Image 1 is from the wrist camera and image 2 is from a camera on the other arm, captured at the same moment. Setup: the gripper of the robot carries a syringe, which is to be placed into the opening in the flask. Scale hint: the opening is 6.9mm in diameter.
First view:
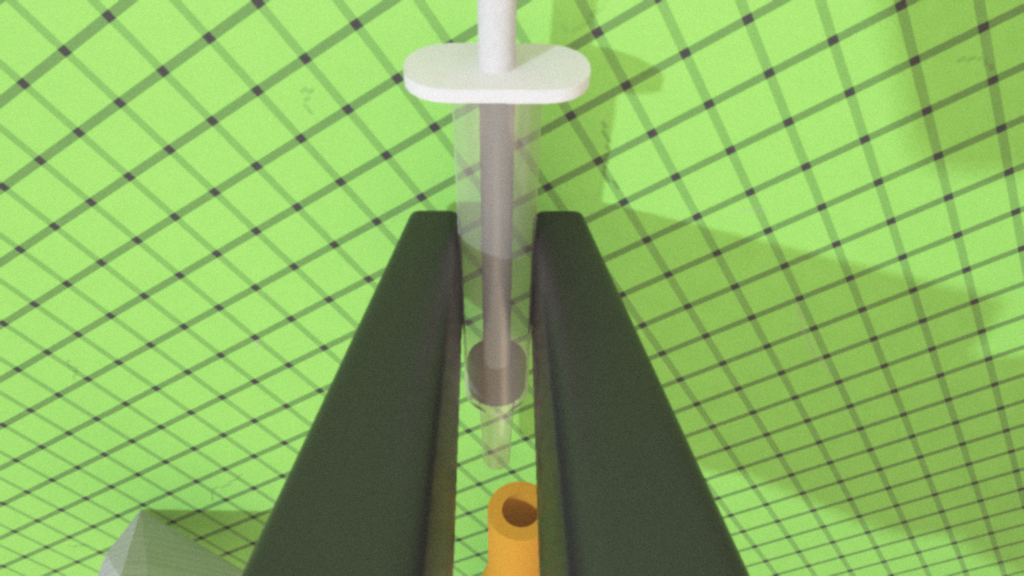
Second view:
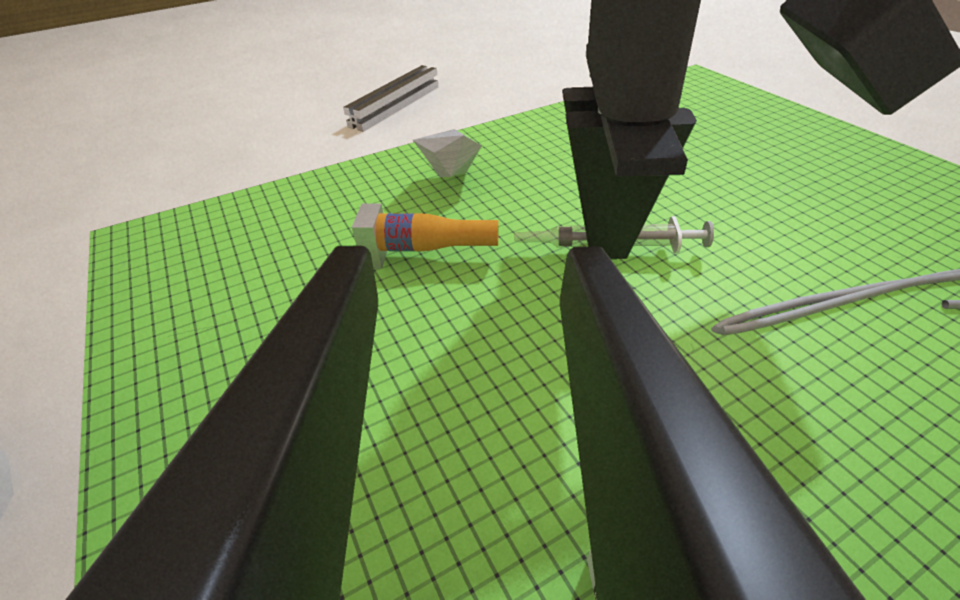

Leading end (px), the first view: (496, 458)
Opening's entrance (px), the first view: (520, 510)
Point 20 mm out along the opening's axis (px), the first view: (523, 443)
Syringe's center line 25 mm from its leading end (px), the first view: (496, 368)
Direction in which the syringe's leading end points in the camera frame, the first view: [-0.02, 0.73, 0.68]
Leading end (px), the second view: (514, 237)
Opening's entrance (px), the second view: (498, 233)
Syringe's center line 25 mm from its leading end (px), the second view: (567, 236)
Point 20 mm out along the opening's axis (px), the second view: (541, 233)
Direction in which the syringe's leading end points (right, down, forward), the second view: [-1.00, 0.00, 0.09]
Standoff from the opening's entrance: 7.8 mm
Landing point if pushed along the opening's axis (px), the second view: (498, 237)
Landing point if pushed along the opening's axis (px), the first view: (496, 483)

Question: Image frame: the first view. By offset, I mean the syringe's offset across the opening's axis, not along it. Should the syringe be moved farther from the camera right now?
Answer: No

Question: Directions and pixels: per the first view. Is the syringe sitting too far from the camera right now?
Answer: Yes

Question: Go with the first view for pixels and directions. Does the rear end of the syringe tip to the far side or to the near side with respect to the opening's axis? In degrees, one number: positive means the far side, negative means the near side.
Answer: -1.6

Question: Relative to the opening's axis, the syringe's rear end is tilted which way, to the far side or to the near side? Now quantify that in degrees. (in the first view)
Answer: 1.6° to the near side

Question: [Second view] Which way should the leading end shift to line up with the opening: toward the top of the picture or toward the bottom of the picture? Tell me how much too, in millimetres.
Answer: 1.9 mm up

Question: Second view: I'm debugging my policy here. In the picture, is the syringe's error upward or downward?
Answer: Downward
